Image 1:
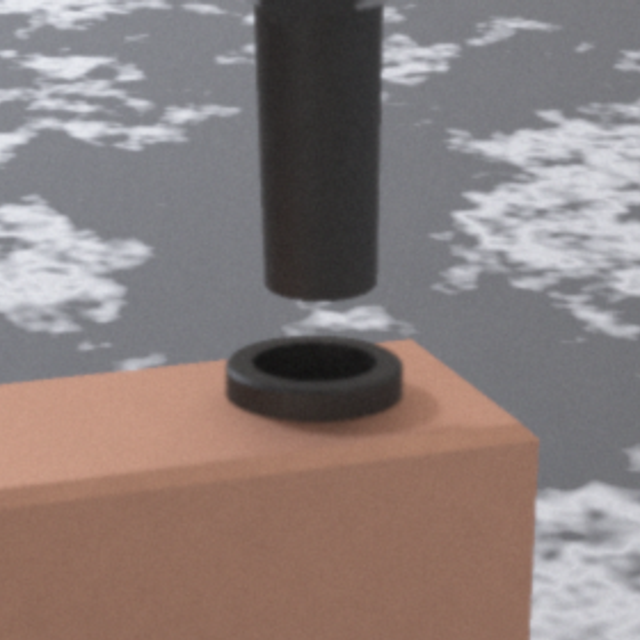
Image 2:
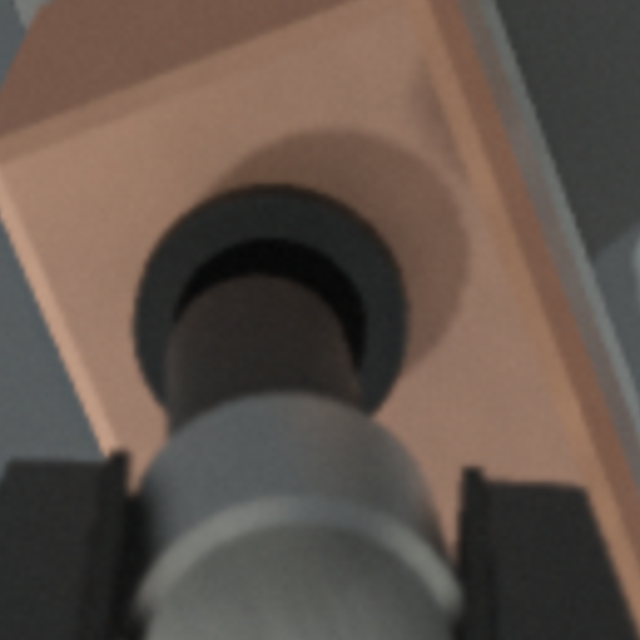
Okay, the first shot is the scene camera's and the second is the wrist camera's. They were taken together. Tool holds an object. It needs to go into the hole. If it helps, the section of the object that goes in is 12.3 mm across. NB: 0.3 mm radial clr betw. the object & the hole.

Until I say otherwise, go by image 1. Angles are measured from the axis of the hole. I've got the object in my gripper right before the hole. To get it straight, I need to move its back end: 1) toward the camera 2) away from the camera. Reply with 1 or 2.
2
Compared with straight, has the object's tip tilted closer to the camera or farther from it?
Farther from the camera.
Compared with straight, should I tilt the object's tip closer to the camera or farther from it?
Closer to the camera.
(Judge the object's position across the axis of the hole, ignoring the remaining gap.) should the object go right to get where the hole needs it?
no
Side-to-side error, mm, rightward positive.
0.6 mm
